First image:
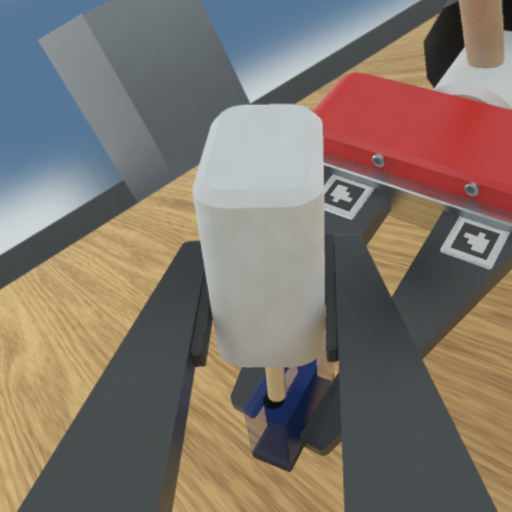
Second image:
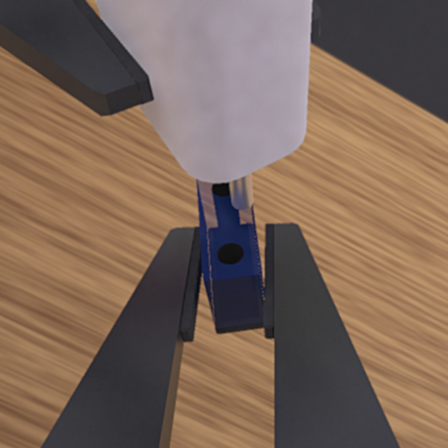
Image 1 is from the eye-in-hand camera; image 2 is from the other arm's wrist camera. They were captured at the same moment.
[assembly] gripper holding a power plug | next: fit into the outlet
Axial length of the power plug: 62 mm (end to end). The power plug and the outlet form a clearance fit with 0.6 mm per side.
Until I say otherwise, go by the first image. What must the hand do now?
Tilt the power plug's back end 2 degrees left and 4 degrees closer to the camera, pivoting on its tip. Roll it 25 degrees clockwise, as seen from its back end. Shift the power plug 3 mm right and 4 mm farther from the camera. Then push it straight in.
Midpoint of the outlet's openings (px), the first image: [290, 372]
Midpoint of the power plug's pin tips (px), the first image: [279, 365]
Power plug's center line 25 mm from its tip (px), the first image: [273, 290]
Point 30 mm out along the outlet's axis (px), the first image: [281, 293]
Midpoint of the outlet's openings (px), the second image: [226, 219]
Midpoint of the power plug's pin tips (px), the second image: [219, 172]
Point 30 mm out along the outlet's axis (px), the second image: [209, 110]
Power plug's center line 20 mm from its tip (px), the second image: [209, 101]
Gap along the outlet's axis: 9 mm
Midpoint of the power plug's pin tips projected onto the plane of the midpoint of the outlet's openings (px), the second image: [224, 201]
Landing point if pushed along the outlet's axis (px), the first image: [281, 387]
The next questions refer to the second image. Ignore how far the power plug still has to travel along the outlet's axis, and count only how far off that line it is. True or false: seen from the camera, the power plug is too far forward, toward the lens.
False
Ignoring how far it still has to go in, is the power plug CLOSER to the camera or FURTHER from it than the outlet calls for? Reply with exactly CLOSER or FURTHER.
FURTHER
